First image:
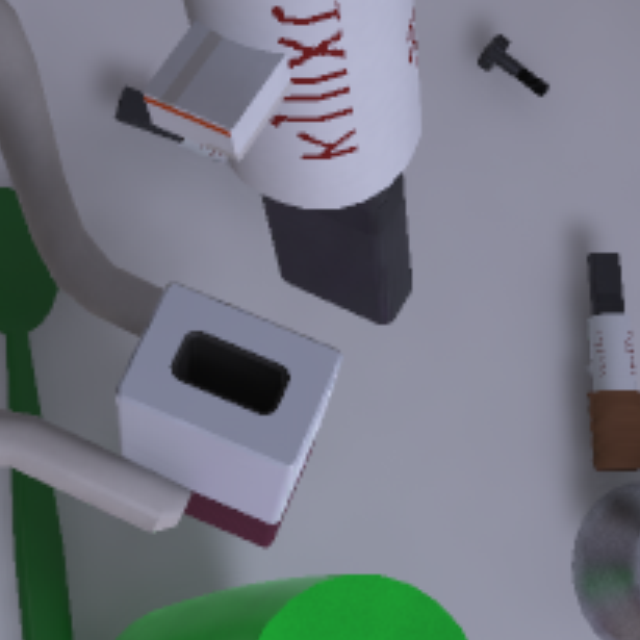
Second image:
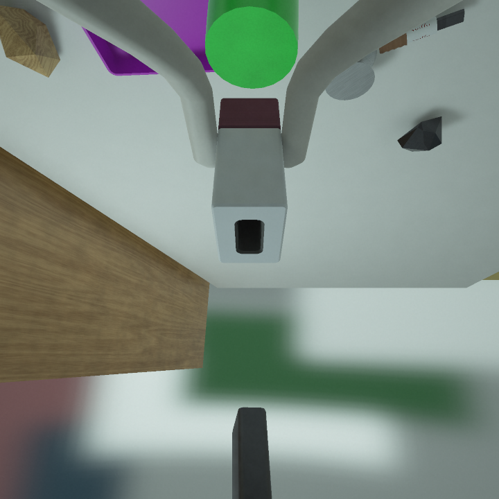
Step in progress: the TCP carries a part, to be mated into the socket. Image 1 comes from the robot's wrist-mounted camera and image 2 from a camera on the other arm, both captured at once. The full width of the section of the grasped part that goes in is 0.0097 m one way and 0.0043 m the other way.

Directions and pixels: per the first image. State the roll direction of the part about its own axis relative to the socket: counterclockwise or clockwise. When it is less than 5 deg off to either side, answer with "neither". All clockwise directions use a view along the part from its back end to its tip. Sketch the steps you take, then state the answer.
Across its tip, its midline runs from [293, 259] to [400, 307]
Matched to the socket, that would run from [290, 265] to [404, 300]
So it's rolled about 8° clockwise
=> clockwise
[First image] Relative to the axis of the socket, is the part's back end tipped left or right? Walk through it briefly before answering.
Tip at [346, 282]
30 mm back along its center line: [303, 24]
If it were straight, that would be at [410, 75]
The difference has a component of 115.1 px left
At about 17.58 px/mm, that's 115.1 / 17.58 = 6.5 mm
Its back end leans asin(6.5 / 30) = 13° that way, so its tip points right
=> left
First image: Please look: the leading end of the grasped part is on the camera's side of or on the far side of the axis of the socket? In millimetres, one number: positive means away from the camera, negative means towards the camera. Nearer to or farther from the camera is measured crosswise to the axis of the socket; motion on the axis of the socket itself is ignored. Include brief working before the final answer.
The first image: tip at [346, 282], socket at [230, 372]
The second image: tip at [248, 419], socket at [249, 238]
Let g be the gap along the axis, d the offset away from the first image's camera, and s the offset to the right in the first image
s ≈ 7.8 mm
In the first image it looks 7.9 mm out along the axis: 0.34 g + 0.94 d - 0.08 s = 7.9
In the second image it looks 28.7 mm out along the axis: 0.8 g - 0.11 d + 0.59 s = 28.7
Solving: g = 29.9 mm, d = -1.7 mm
=> -1.7
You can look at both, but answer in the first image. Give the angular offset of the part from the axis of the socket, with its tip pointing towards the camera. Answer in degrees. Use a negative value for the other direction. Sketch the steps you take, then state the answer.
Tip at [346, 282]
30 mm back along its center line: [303, 24]
If it were straight, that would be at [410, 75]
The difference has a component of 34.2 px away from the camera
At about 14.97 px/mm, that's 34.2 / 14.97 = 2.3 mm
Its back end leans asin(2.3 / 30) = 4° that way, so its tip points towards the camera
=> 4
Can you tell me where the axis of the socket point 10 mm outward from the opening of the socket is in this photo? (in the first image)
[235, 334]
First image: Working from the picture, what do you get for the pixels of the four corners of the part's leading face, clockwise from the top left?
[307, 238], [413, 285], [387, 328], [280, 279]
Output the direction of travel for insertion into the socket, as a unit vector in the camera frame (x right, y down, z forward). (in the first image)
[-0.07, 0.40, 0.92]
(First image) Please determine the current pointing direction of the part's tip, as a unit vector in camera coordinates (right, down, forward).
[0.13, 0.50, 0.86]
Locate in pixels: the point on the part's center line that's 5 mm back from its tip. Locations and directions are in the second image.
[249, 455]
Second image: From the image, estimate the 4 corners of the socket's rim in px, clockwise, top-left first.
[236, 221], [262, 221], [260, 252], [238, 252]
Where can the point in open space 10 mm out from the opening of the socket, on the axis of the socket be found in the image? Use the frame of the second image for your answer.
[249, 284]
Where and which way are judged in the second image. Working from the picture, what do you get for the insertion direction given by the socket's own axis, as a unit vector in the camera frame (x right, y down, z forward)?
[0.00, -0.82, 0.57]
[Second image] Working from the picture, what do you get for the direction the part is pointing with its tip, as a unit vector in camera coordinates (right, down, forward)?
[-0.03, -0.67, 0.74]
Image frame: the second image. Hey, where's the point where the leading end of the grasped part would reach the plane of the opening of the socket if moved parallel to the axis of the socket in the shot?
[248, 260]
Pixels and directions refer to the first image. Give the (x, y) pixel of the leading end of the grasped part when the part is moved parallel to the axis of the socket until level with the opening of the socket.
[308, 407]
